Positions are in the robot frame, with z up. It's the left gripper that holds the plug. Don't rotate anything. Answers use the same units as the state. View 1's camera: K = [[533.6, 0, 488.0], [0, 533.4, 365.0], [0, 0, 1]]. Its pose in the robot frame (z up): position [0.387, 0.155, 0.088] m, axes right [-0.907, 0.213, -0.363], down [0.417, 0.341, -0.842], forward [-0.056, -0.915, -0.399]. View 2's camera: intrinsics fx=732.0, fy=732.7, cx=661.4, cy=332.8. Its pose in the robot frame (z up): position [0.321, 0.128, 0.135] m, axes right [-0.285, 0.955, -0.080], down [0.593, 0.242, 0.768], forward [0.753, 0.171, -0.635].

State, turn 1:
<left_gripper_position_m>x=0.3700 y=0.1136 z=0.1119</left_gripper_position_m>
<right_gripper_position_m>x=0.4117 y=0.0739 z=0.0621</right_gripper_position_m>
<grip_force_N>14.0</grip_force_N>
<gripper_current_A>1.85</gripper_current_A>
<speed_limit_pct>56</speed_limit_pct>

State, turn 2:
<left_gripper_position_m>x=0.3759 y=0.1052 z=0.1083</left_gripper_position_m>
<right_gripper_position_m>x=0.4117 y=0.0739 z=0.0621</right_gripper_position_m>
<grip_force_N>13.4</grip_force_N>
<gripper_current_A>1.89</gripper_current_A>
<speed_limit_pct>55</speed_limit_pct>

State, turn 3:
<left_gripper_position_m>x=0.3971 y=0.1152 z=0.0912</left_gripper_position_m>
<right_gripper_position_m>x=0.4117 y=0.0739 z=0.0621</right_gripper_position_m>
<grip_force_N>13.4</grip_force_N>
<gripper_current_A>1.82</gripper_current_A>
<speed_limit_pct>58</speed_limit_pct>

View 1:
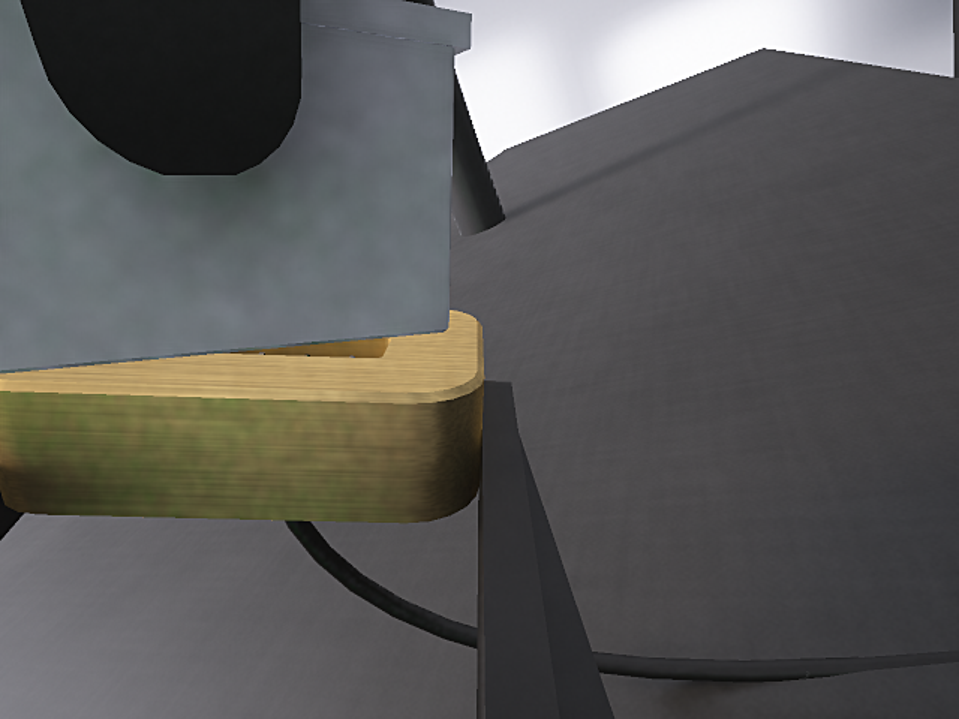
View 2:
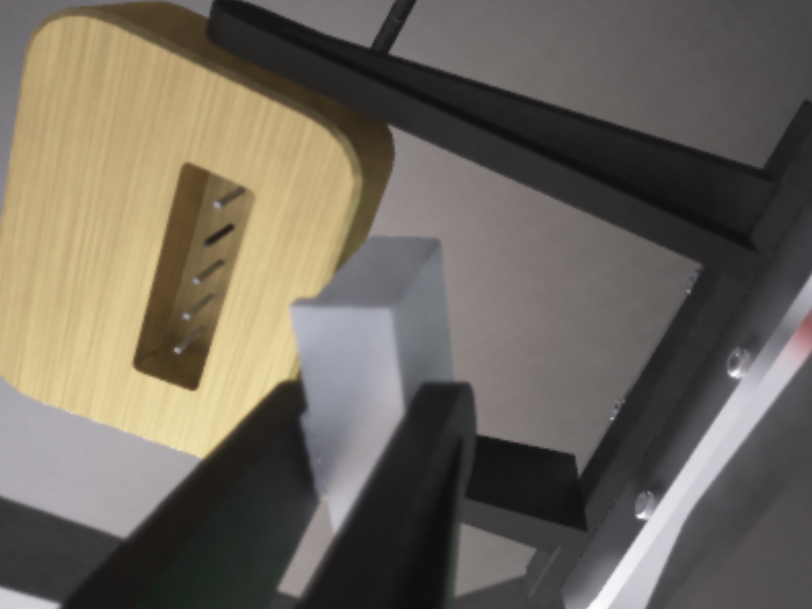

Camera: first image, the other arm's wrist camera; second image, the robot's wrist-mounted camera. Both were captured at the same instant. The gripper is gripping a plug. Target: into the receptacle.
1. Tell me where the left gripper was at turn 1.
x=0.3700 y=0.1136 z=0.1119

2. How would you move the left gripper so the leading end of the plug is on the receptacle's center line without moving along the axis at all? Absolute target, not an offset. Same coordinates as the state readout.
x=0.4003 y=0.0827 z=0.0926
